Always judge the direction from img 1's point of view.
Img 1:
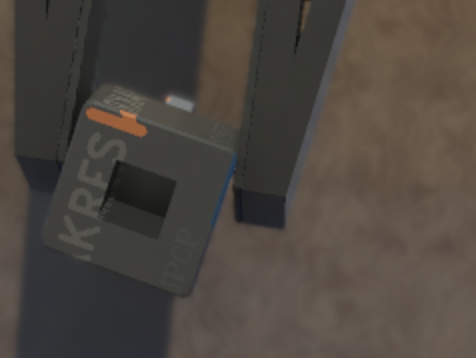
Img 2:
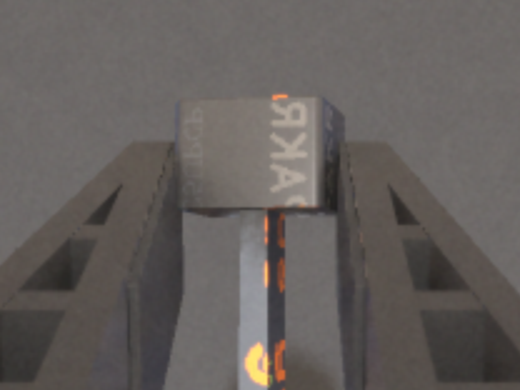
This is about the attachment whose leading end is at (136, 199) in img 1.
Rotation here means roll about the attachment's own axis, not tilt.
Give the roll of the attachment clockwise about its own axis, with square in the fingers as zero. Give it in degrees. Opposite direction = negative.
11
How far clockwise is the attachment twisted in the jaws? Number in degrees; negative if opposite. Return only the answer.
11
